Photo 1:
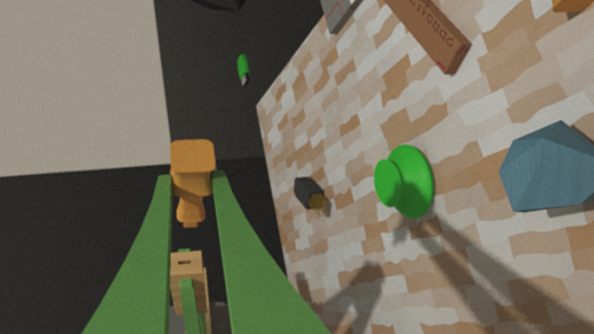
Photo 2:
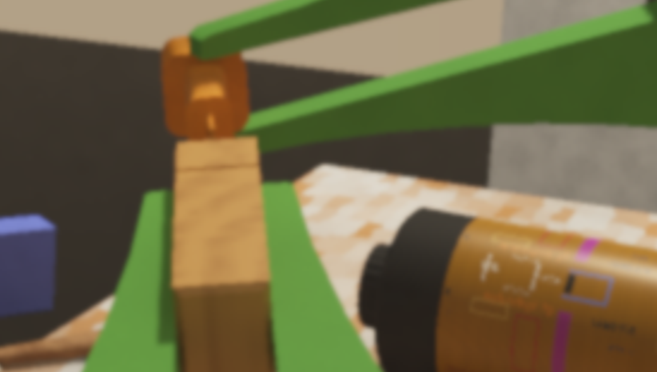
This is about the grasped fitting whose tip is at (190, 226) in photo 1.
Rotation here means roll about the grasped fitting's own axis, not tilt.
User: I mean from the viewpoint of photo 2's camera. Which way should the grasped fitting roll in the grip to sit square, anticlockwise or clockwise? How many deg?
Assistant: 0°
